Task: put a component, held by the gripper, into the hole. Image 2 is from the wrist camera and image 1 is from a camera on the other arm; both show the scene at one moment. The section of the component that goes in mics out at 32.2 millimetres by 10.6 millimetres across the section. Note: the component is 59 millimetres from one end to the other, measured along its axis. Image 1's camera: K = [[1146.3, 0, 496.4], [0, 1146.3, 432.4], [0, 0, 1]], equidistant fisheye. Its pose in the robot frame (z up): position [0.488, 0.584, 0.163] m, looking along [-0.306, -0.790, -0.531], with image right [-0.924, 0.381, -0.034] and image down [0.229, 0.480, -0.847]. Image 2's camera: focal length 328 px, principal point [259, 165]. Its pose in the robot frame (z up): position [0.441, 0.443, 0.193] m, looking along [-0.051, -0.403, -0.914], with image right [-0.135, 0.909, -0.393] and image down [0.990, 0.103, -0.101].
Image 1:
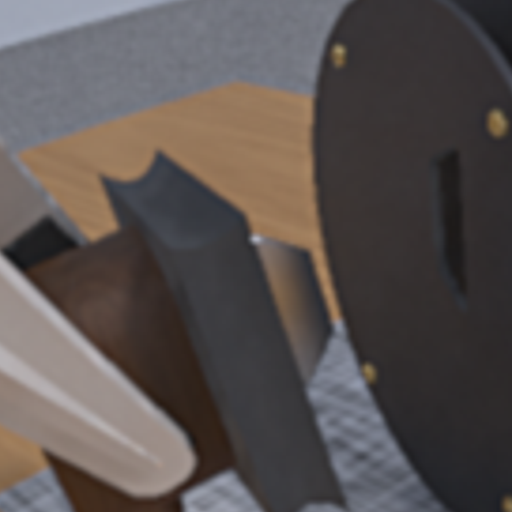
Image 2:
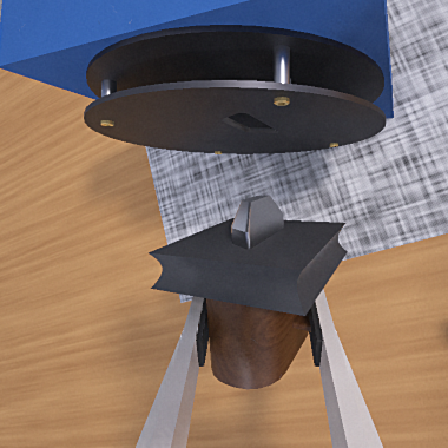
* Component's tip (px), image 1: [318, 286]
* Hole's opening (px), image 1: [447, 223]
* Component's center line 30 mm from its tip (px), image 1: [172, 353]
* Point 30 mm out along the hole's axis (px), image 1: [304, 260]
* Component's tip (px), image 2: [254, 198]
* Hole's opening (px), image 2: [249, 125]
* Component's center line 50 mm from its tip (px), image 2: [262, 323]
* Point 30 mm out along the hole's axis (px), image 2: [249, 204]
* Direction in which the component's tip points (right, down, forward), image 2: [-0.06, -1.00, -0.05]
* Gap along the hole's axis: 27.7 mm
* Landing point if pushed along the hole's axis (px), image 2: [254, 128]
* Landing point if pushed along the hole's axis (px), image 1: [447, 251]
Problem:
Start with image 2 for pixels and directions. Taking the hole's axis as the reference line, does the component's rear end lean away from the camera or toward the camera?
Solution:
Away
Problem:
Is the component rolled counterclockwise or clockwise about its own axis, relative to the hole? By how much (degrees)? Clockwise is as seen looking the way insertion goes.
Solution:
Counterclockwise, 4 degrees
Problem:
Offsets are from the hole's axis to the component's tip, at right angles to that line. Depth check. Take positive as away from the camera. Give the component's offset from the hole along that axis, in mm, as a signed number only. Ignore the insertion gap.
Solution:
+5.7
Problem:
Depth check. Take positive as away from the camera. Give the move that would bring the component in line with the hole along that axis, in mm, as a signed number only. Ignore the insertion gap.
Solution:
-5.7
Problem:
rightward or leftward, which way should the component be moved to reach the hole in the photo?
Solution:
leftward
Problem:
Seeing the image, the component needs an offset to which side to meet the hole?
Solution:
The left
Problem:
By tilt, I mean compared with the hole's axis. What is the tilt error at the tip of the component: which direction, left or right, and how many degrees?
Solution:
Left, 4°
